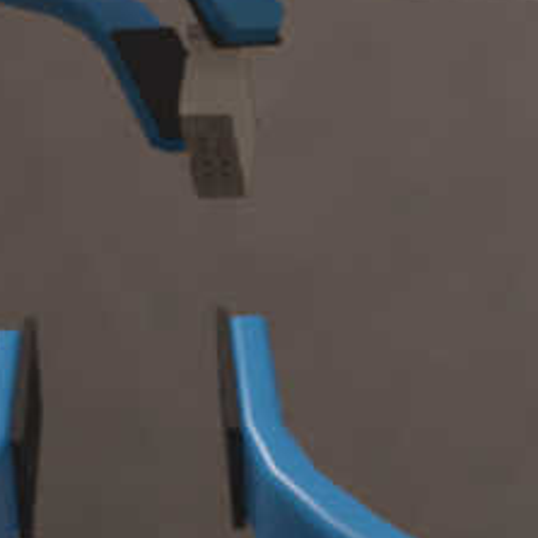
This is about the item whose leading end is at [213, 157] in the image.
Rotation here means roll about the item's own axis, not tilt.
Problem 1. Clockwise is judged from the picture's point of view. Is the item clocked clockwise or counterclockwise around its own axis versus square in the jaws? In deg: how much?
counterclockwise, 30°

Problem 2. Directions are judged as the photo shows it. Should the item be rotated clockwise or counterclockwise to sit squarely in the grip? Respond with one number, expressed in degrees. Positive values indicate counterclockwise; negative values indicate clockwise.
-30
